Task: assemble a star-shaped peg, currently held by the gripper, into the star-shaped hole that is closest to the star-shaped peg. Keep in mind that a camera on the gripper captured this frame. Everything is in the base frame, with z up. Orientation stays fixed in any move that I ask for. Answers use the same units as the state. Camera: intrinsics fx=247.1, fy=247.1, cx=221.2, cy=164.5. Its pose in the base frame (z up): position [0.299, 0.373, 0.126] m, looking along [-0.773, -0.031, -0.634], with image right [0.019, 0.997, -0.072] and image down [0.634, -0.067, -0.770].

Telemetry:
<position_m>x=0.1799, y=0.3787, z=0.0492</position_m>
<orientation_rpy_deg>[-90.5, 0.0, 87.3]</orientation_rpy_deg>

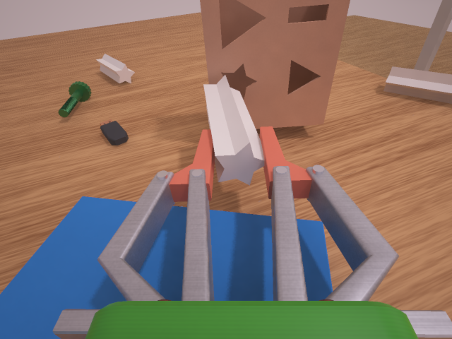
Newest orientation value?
[-90.5, 0.0, 87.3]
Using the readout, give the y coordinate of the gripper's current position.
0.3787
